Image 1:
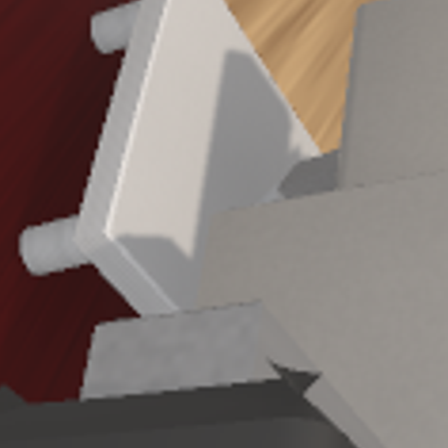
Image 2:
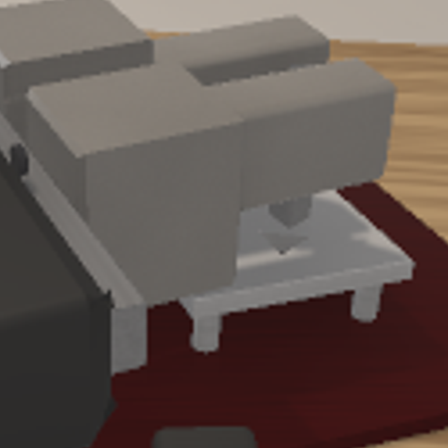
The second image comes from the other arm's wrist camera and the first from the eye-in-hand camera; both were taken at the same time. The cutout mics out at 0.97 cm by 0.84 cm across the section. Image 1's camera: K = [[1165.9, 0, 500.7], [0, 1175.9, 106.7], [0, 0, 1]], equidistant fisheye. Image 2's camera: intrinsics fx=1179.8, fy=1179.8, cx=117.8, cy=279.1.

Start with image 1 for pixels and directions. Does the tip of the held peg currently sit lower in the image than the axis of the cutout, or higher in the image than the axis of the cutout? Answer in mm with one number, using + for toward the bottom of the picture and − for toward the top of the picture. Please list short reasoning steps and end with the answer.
Tip at [294, 192], cutout at [271, 217]
Gap along the axis ≈ 3.7 mm
Pushed straight in, it lands at [267, 199]
Its miss has a component of 18.1 px toward the top of the picture
Scale that way ≈ 8.15 px/mm
Offset = 18.1 / 8.15 = 2.2 mm
Final answer: -2.2
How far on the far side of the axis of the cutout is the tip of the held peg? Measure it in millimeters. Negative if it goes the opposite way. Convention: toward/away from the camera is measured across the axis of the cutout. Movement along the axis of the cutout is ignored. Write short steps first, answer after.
Image 1: tip at [294, 192], cutout at [271, 217]
Image 2: tip at [289, 219], cutout at [283, 241]
Let g be the gap along the axis, d the offset away from image 1's camera, and s the offset downward in image 1
s ≈ -2.2 mm
In image 1 it looks 3.4 mm out along the axis: 0.91 g + 0.41 d = 3.4
In image 2 it looks 0.6 mm across the axis (right is positive): 0.97 d - 0.26 s = 0.6
Solving: g = 3.7 mm, d = 0.0 mm
Final answer: 0.0
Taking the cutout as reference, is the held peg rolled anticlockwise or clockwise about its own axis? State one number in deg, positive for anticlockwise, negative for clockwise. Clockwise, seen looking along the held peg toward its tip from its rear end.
3
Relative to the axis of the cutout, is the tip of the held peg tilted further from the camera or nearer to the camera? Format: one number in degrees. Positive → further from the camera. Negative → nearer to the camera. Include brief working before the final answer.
If it were straight, the held peg would be seen about 67° from end-on
It's seen about 67° from end-on
Its rear end leans 67 - 67 = 0°
Final answer: 0
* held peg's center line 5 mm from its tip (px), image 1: [330, 180]
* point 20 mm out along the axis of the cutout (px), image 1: [421, 179]
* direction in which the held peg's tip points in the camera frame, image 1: [-0.92, 0.32, 0.21]
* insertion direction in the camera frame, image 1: [-0.95, 0.25, 0.21]
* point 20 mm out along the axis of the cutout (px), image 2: [294, 147]
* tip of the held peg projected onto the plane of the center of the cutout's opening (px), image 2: [287, 236]
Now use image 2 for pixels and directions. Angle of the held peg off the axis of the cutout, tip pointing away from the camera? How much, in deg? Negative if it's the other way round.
-4
